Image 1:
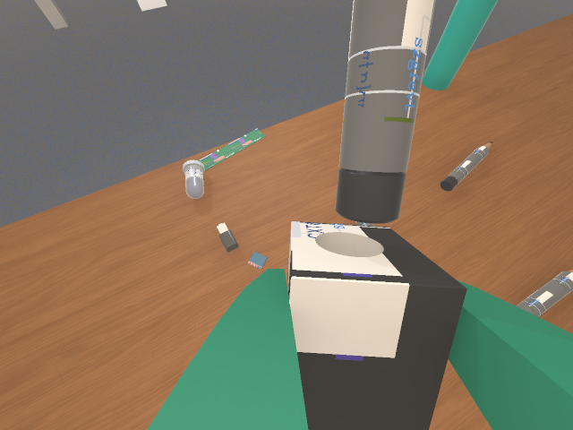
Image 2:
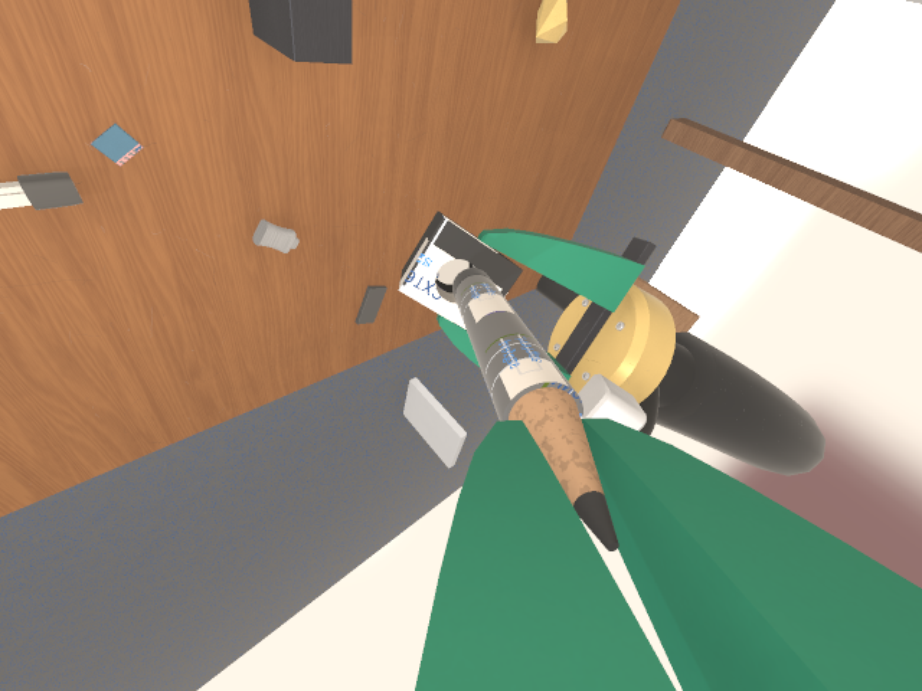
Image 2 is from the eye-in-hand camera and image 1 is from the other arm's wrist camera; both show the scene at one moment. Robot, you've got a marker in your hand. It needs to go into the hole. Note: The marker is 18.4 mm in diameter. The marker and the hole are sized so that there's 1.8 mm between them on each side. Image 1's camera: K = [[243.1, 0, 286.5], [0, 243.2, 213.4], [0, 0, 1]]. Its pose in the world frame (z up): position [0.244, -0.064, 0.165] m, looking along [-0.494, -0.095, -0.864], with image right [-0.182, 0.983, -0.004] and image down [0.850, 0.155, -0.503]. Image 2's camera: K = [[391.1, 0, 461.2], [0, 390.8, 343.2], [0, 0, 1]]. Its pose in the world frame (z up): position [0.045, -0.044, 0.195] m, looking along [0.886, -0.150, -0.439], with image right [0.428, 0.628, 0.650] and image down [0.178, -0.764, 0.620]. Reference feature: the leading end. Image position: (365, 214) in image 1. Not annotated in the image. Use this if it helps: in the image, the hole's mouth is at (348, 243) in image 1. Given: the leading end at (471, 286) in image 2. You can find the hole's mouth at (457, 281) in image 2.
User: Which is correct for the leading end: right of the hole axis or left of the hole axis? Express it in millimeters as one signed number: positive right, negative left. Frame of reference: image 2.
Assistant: 5.4
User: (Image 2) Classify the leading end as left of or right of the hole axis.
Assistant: right
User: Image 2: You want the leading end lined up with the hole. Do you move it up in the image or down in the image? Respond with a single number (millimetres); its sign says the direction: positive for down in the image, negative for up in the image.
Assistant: -0.2
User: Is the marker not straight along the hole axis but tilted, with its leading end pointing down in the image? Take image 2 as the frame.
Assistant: no
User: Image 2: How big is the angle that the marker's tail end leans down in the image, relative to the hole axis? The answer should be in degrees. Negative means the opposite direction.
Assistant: 2
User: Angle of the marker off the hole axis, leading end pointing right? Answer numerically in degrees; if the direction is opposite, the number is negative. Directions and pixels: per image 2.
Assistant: -1
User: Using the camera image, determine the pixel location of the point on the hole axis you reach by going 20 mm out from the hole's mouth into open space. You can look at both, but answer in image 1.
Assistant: (356, 182)
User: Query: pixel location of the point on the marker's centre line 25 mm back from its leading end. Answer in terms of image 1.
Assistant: (376, 126)
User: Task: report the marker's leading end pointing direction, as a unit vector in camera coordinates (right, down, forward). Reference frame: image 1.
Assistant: [-0.03, 0.96, 0.29]
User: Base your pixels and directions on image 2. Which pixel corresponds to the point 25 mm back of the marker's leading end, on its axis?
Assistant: (480, 303)
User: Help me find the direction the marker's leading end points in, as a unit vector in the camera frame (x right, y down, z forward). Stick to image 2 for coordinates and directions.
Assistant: [-0.12, -0.40, 0.91]
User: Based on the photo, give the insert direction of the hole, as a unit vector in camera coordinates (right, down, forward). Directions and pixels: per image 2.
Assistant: [-0.11, -0.36, 0.92]
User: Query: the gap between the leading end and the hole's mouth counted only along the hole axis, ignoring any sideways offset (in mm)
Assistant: 11.1
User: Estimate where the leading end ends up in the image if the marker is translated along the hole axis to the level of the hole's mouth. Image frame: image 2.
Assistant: (468, 281)
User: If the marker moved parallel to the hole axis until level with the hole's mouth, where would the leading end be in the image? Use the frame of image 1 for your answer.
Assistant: (360, 248)
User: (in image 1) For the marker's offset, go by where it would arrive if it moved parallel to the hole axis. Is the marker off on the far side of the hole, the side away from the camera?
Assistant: No
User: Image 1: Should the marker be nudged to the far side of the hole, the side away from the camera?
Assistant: Yes
